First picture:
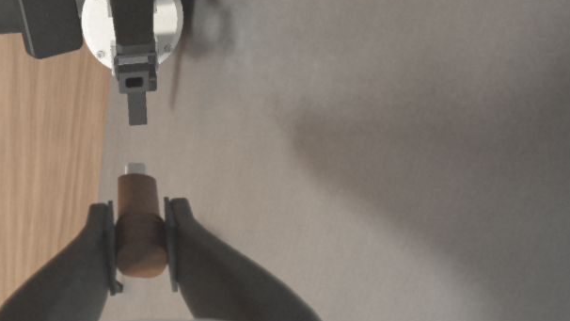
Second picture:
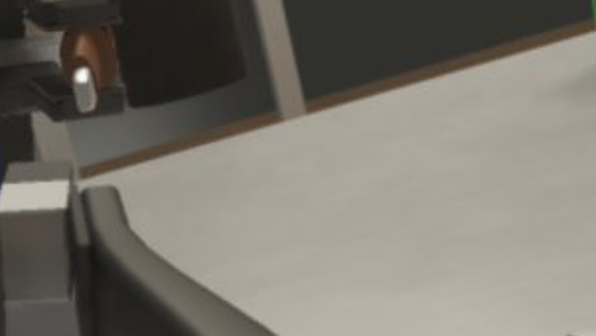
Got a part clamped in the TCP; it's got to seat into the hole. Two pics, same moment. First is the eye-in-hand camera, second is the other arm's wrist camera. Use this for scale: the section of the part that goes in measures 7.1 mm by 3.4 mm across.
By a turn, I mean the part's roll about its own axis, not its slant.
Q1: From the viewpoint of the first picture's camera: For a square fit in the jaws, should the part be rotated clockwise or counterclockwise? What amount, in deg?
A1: 9° counterclockwise

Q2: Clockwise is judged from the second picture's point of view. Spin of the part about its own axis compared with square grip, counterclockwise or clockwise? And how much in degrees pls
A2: 9° counterclockwise

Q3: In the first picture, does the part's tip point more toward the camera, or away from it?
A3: Away

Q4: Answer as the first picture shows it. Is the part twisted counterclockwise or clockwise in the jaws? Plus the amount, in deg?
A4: 9° clockwise

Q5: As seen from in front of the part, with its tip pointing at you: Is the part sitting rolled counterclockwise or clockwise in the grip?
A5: Counterclockwise
